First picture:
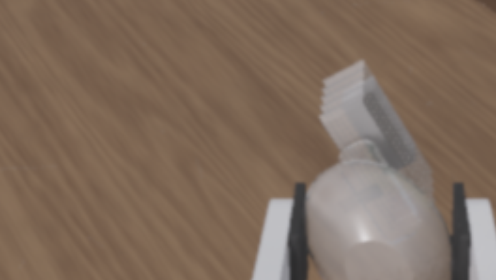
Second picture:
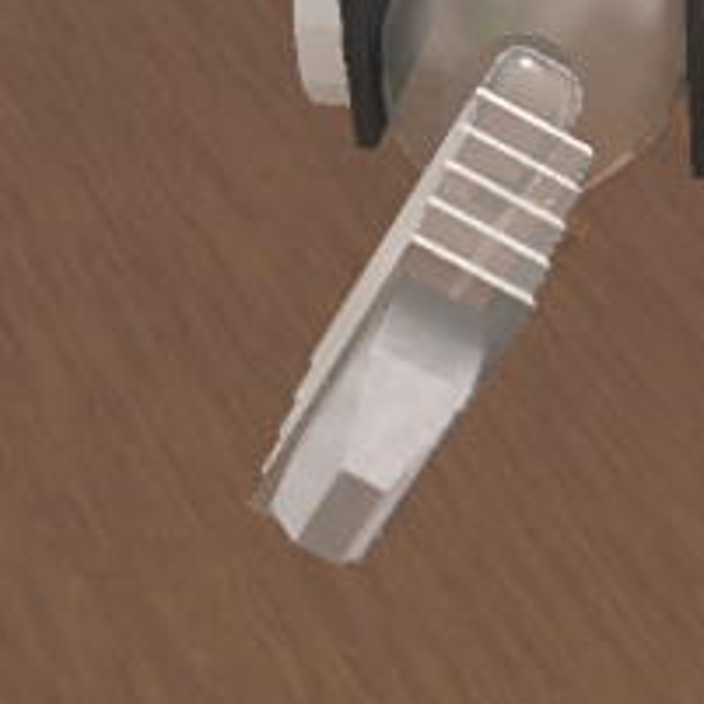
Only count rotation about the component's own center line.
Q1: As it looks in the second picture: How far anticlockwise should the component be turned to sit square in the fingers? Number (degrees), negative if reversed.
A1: 30

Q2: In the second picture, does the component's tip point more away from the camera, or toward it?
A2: Toward

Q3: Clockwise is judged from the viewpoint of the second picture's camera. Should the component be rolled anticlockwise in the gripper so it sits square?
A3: Yes
